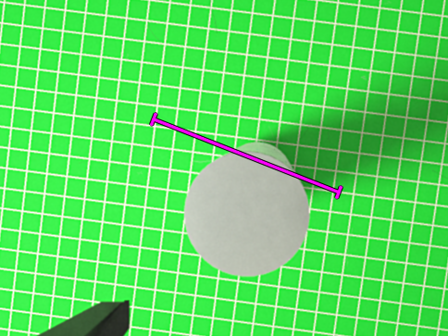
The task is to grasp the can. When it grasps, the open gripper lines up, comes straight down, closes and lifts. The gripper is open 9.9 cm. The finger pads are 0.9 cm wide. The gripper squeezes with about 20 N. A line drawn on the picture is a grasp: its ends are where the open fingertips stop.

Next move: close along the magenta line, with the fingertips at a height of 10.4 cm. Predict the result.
It slips out as the fingers close.
